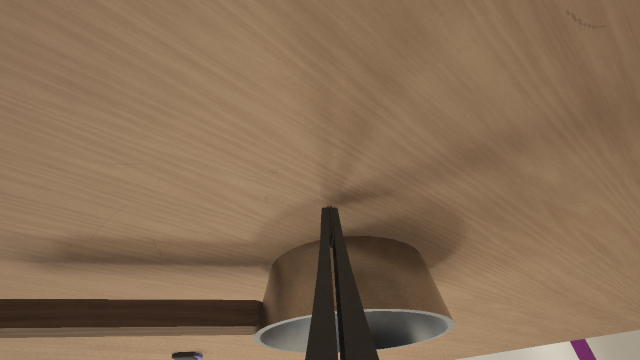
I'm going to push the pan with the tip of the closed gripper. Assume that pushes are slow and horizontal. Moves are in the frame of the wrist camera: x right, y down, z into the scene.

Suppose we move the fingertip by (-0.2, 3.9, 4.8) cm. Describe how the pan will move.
It slides along with almost no turn.
